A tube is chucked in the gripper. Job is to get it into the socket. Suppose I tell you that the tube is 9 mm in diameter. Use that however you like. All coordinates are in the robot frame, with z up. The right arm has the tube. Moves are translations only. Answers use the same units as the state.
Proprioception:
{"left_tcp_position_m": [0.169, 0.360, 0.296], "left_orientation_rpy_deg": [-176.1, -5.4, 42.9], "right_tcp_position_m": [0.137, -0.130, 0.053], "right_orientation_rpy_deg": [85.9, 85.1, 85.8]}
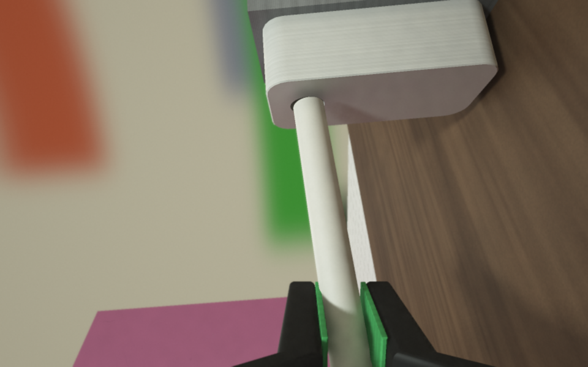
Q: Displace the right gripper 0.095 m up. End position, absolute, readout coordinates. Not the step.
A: [0.137, -0.130, 0.148]
